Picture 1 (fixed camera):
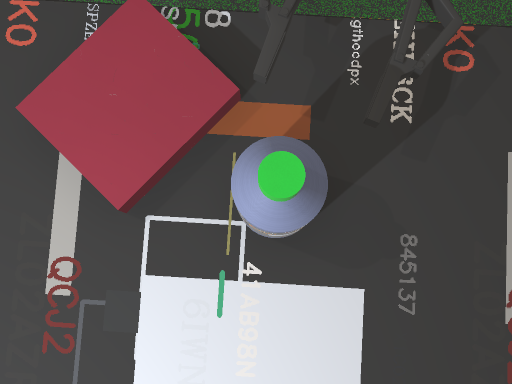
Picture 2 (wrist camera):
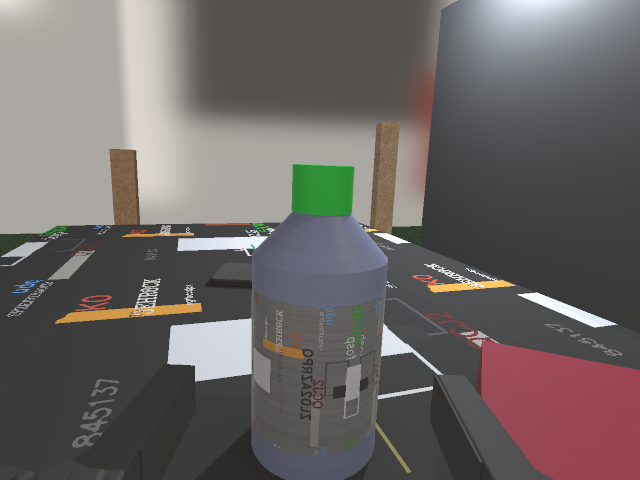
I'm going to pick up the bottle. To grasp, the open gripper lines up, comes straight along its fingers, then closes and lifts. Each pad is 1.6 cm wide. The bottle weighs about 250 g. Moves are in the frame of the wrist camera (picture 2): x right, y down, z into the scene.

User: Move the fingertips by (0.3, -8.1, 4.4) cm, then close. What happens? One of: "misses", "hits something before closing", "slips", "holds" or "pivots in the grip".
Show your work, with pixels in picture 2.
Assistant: Open fingertips: (236, 161) and (410, 167)
Their height above the table: 13.9 cm
Way in: clear.
The fingers overlap it by 0.5 cm from their tips.
They meet a corner or a slope.
That's too steep for friction to hold.
Answer: slips

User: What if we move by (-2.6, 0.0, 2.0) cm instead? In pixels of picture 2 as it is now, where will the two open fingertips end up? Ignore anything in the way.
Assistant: (143, 367) and (346, 375)

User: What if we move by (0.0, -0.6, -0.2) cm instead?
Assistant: (193, 371) and (433, 380)

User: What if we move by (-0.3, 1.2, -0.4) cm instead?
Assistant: (181, 432) and (425, 442)

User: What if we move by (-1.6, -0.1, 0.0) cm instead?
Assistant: (145, 385) and (381, 394)

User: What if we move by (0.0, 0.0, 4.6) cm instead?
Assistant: (228, 348) and (401, 355)

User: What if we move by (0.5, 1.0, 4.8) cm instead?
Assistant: (240, 370) and (411, 376)
